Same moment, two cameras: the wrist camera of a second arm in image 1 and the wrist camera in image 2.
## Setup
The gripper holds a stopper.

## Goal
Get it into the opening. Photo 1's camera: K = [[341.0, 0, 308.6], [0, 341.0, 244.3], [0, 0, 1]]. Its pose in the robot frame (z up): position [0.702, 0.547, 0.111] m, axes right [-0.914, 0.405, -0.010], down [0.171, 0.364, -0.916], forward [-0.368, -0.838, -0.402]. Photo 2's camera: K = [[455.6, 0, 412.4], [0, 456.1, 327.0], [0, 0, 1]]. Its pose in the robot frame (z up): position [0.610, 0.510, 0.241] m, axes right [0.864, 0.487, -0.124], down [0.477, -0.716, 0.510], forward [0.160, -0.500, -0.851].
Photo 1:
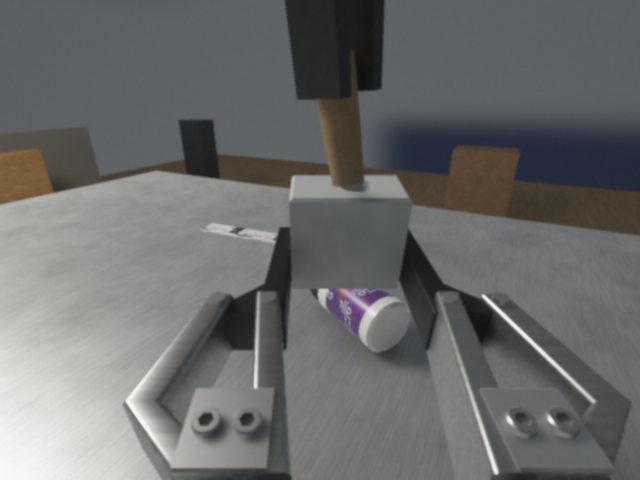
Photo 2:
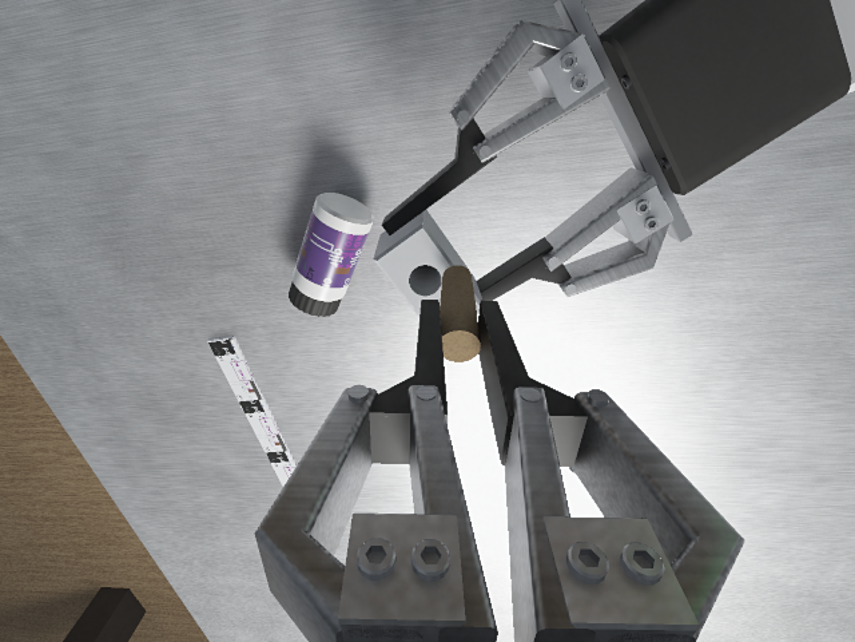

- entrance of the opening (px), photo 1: [355, 185]
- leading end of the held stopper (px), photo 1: [348, 182]
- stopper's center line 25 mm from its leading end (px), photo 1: [338, 105]
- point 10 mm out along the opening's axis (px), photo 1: [357, 159]
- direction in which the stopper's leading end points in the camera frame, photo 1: [0.17, 0.92, 0.36]
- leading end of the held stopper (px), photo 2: [457, 277]
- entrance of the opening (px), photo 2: [425, 280]
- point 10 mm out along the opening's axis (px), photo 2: [425, 289]
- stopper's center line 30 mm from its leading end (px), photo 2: [458, 328]
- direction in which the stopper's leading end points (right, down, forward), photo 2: [0.06, -0.64, 0.77]
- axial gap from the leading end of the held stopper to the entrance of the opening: 5.7 mm
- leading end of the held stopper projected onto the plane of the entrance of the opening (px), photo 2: [455, 272]
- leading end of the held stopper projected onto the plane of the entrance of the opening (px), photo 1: [347, 197]
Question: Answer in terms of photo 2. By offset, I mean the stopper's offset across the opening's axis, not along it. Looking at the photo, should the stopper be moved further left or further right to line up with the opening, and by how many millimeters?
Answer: Further left, 12.2 mm
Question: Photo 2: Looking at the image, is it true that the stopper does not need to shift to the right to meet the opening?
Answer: Yes
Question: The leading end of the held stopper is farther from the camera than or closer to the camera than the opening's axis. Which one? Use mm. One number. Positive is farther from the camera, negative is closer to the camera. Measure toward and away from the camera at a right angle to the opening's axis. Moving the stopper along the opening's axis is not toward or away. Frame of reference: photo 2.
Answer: -1.3
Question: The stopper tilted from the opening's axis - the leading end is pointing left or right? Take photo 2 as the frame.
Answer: right
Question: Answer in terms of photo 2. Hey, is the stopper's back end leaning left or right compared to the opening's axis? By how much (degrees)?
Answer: left, 5.2 degrees
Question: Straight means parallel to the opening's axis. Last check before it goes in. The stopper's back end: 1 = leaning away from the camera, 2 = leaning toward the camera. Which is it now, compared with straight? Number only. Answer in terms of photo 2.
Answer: 1
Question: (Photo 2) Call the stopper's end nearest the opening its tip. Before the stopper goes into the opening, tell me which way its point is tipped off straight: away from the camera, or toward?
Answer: Toward
